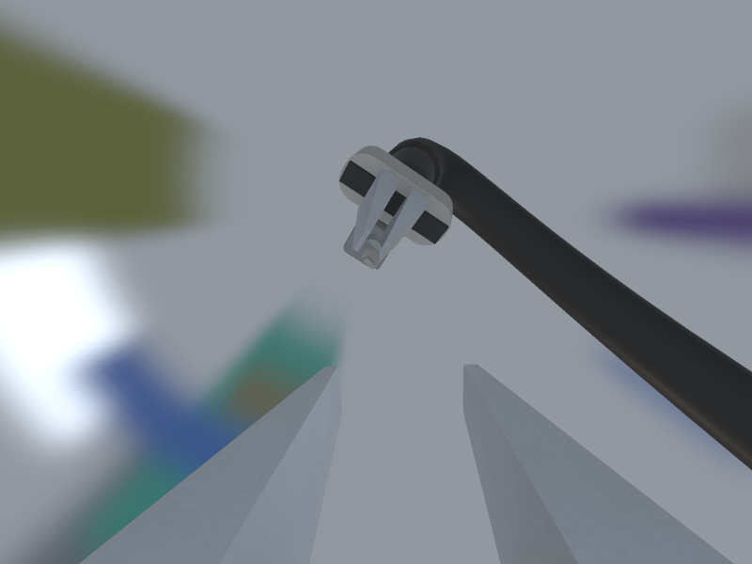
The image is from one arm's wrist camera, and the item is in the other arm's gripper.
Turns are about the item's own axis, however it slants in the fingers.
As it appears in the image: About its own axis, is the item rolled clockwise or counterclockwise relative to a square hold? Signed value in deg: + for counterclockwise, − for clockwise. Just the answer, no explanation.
-10.3

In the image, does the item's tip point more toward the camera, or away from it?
Toward

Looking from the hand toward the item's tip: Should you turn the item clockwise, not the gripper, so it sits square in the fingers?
Yes

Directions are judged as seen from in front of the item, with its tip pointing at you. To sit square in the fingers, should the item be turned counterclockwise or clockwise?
Counterclockwise
